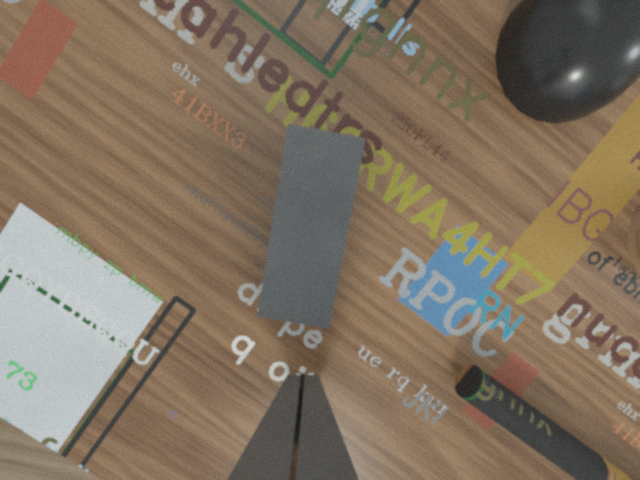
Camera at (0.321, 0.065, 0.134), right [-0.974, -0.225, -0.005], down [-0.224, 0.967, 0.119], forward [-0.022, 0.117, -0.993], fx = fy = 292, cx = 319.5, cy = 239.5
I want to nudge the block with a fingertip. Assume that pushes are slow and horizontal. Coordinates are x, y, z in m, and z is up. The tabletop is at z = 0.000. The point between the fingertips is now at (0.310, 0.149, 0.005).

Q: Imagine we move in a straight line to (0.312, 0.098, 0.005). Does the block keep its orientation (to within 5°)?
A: No

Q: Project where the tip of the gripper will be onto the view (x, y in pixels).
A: (324, 282)

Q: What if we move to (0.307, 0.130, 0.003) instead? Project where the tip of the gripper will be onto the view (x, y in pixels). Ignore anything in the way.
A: (318, 348)
